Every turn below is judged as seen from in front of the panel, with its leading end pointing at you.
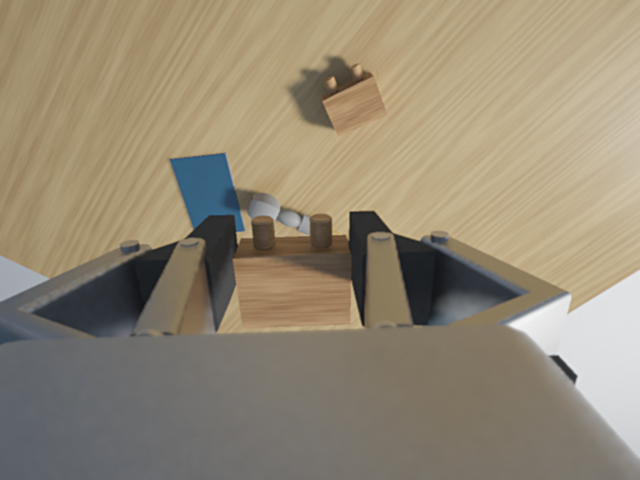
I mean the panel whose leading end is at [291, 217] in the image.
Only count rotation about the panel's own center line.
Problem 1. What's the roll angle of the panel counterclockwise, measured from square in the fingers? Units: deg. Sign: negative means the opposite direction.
0
